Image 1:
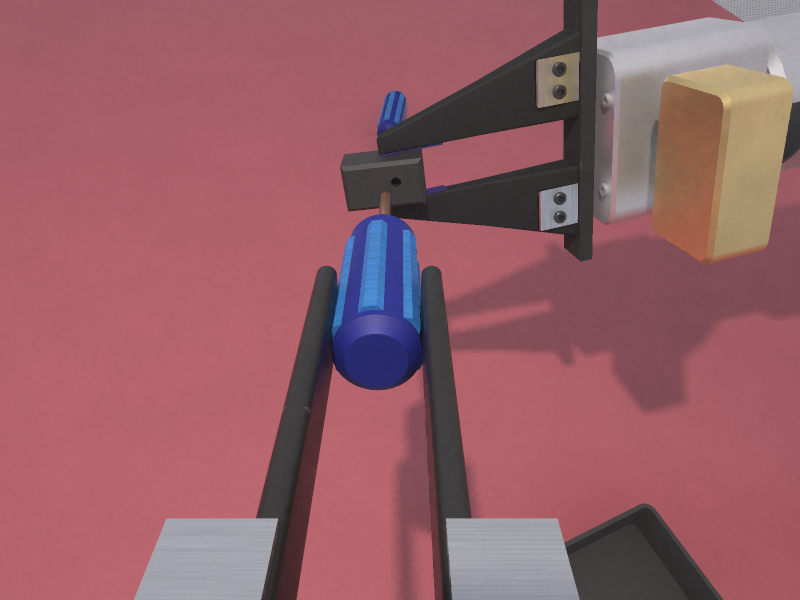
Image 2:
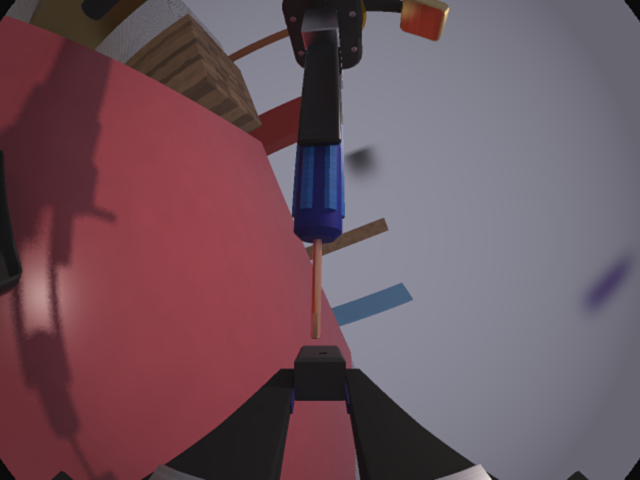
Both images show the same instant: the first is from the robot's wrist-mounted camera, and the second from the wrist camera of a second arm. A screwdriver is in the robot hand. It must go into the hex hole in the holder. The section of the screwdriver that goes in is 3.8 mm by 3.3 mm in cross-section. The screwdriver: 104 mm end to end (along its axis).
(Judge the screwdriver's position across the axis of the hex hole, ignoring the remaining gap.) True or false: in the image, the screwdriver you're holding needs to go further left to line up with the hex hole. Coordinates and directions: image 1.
False
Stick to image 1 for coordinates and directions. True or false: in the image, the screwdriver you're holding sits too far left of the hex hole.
True
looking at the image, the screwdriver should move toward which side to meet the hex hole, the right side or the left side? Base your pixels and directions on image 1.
the right side
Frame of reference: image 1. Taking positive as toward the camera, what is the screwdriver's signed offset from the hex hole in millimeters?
-3.5 mm
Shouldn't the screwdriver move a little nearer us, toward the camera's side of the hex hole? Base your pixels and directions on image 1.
Yes
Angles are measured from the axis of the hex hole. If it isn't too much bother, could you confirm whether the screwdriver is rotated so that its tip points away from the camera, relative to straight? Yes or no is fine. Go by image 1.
Yes
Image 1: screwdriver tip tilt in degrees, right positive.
-2
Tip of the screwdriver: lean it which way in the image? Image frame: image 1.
Right
